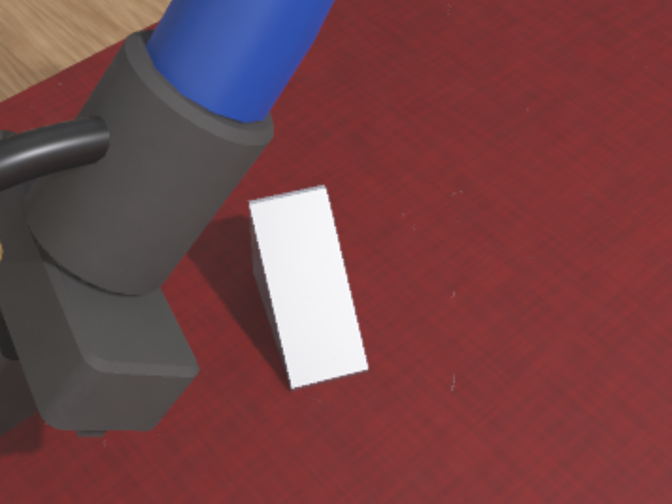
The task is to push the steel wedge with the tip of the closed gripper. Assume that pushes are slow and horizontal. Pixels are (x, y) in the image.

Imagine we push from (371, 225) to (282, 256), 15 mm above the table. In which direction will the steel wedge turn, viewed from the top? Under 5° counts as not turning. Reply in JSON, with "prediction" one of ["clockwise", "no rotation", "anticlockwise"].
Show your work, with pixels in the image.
In the image, it goes mostly left.
The center of mass is at (302, 280).
The push's line passes above the center of mass.
Pushing left, above the center of mass, turns it counterclockwise.
Answer: {"prediction": "anticlockwise"}
